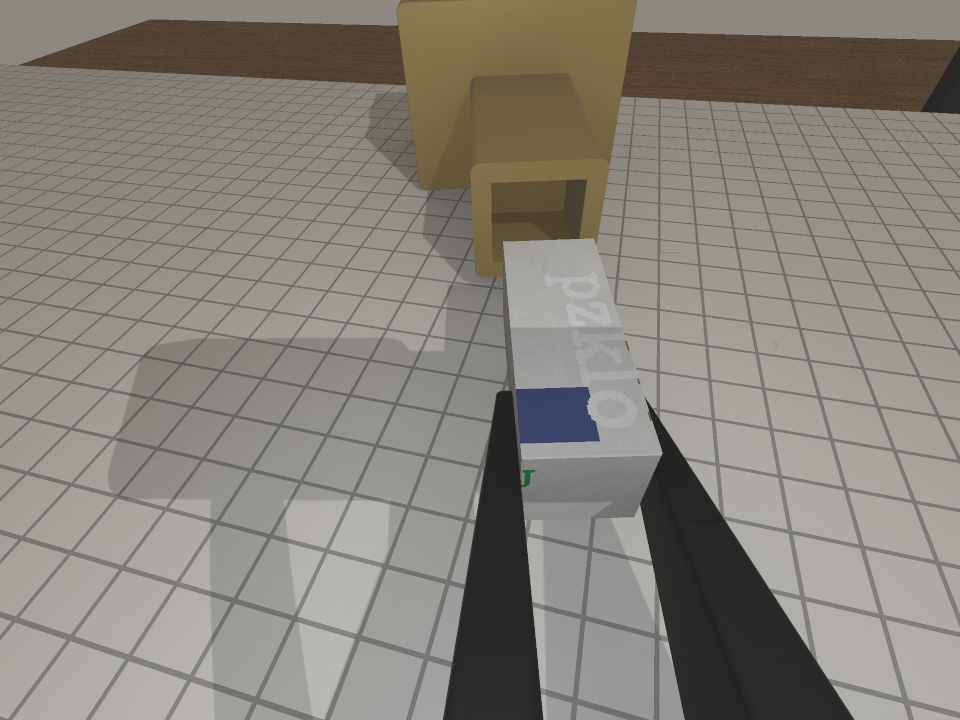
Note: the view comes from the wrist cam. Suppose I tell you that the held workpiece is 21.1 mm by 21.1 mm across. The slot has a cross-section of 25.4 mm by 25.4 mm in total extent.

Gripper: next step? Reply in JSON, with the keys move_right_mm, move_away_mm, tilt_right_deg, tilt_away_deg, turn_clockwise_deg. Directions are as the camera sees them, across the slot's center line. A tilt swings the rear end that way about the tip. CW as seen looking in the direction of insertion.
{"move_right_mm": 0.2, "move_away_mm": -0.1, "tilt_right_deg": 0, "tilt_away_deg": 0, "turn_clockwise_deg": 0}
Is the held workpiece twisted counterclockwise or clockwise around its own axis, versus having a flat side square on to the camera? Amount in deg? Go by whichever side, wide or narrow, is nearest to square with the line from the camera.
Clockwise, 12°
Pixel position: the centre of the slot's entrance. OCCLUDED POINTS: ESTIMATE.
x=536, y=223
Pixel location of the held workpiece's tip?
x=545, y=276
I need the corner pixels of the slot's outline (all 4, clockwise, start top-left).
x=491, y=182, x=587, y=179, x=576, y=259, x=492, y=262
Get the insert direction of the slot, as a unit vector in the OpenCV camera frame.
[-0.01, -0.73, 0.69]
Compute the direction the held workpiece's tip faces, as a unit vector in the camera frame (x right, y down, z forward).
[-0.01, -0.73, 0.69]
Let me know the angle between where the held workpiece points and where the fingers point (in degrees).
0°
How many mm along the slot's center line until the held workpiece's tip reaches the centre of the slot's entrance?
24.2 mm
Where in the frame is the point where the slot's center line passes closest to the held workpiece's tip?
x=545, y=275
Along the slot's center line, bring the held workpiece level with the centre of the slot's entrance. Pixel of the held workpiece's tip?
x=536, y=224
